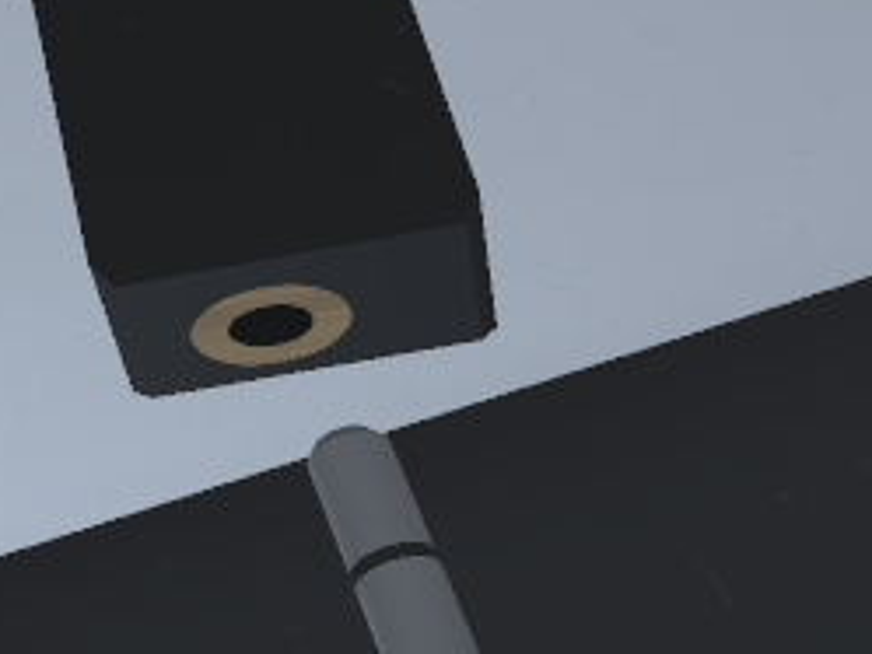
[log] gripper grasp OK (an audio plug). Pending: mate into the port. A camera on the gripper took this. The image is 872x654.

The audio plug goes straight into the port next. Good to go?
No. Tilt the audio plug's tail end 6° left, pivoting on its tip. Move the audio plug 2.9 mm left and 2.2 mm away from the camera. Then push it straight in.
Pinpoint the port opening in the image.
(270, 325)
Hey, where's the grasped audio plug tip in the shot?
(343, 441)
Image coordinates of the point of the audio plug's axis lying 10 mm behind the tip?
(398, 578)
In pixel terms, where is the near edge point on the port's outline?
(265, 305)
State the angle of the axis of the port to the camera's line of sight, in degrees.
64°
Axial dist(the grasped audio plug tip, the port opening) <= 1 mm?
no
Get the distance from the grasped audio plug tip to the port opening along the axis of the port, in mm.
10.5 mm
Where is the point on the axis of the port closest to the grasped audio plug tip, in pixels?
(307, 460)
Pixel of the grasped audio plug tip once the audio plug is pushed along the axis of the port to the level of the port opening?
(304, 305)
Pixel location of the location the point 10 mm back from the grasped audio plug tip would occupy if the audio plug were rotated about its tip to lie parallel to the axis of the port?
(383, 582)
